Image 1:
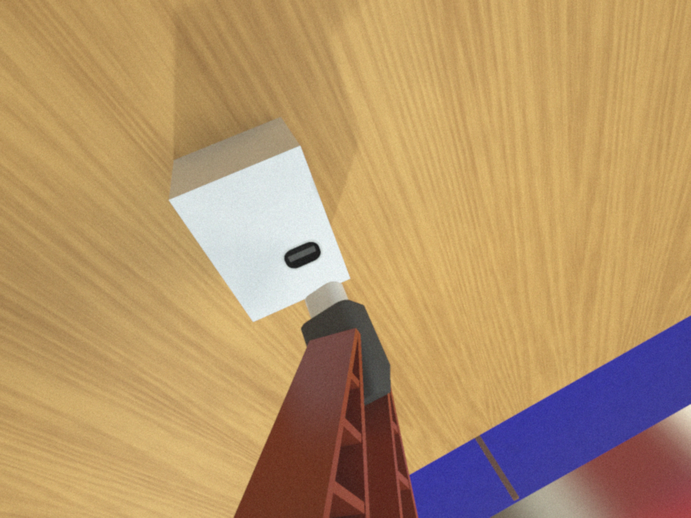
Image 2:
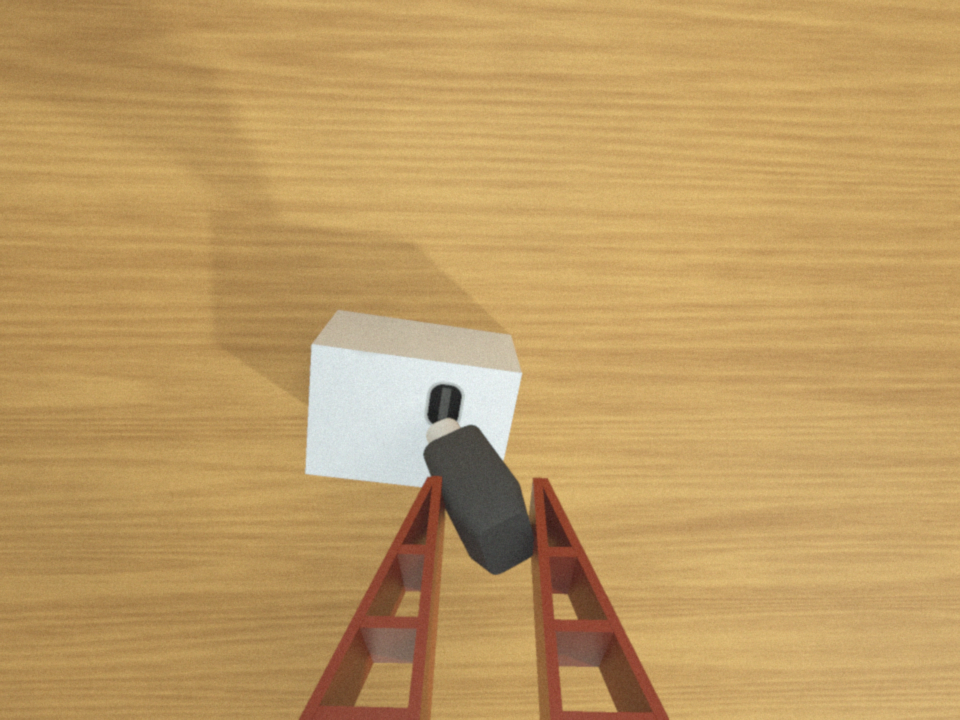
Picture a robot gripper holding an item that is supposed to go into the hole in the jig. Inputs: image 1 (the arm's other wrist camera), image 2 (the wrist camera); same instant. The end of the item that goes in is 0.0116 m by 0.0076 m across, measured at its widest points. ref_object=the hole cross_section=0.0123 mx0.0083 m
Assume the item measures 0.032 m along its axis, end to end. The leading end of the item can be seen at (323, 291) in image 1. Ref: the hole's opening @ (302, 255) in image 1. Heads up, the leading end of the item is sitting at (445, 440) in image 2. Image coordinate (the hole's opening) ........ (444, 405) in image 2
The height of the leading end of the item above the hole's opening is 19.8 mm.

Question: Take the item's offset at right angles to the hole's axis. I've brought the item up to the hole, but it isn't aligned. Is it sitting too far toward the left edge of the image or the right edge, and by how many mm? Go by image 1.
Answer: The right edge, 1.5 mm
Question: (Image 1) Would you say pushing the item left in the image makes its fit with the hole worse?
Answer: No
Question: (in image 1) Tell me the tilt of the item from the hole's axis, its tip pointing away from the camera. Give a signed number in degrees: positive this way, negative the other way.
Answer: -21.8
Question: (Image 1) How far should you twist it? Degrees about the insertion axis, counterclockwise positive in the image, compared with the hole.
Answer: -24.2
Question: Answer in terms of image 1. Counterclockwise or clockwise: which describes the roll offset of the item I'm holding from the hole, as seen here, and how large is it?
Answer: Counterclockwise, 24.2°.
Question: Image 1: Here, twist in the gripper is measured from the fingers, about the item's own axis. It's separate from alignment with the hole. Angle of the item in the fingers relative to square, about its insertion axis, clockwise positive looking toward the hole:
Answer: -13.4°
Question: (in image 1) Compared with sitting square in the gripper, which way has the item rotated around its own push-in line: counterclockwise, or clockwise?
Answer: It has rotated counterclockwise, by 13.4 degrees.
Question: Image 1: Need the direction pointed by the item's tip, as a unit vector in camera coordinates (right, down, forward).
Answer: [-0.35, -0.80, 0.48]
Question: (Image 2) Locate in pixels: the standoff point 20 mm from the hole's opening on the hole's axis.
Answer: (442, 446)
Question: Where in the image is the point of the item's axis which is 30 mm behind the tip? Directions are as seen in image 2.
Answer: (503, 535)
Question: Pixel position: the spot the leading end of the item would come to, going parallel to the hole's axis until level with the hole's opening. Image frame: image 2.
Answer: (446, 400)
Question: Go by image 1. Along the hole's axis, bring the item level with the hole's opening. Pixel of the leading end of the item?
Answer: (307, 254)
